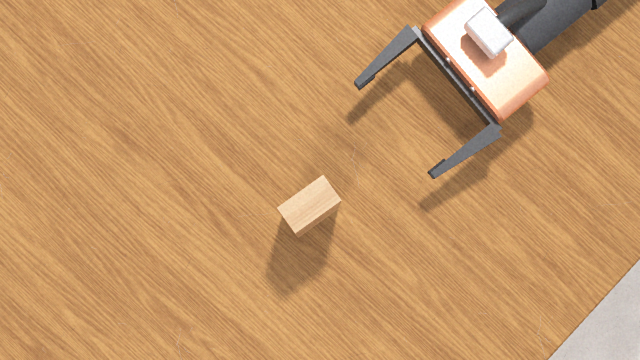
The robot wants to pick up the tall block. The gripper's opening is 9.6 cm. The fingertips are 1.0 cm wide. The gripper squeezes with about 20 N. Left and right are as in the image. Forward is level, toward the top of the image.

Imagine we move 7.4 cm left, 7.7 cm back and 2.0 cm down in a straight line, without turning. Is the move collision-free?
Yes.
